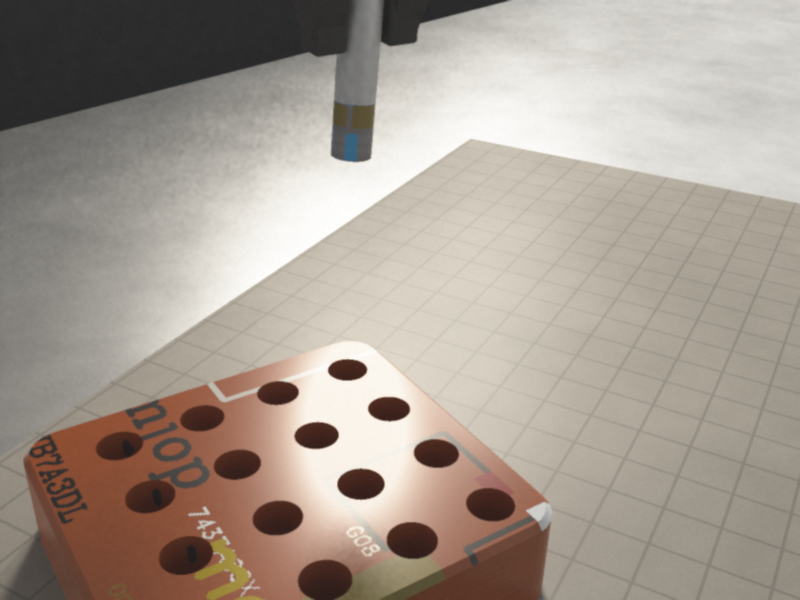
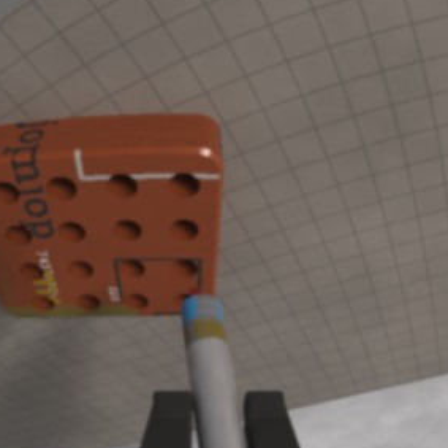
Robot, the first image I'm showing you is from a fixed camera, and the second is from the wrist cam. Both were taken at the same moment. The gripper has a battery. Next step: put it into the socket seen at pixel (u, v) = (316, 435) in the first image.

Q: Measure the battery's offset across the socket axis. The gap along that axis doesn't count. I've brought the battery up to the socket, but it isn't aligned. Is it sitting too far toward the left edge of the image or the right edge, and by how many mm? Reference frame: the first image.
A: The right edge, 10 mm
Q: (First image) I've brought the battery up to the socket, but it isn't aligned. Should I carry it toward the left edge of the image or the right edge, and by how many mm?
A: The left edge, 10 mm
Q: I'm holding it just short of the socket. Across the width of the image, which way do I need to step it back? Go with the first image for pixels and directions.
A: To the left.
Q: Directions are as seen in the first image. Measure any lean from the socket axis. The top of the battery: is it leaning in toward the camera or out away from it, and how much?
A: Out away from the camera, 5.9 degrees
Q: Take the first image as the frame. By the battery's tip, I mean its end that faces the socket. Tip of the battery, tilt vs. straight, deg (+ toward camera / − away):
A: 5.9°
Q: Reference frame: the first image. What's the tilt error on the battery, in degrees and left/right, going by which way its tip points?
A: 4.3° left
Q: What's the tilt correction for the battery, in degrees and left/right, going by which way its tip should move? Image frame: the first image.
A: 4.3° right
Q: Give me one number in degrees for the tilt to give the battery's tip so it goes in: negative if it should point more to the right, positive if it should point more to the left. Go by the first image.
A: -4.3°
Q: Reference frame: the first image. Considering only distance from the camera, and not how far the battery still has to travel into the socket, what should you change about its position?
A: Move it closer to the camera
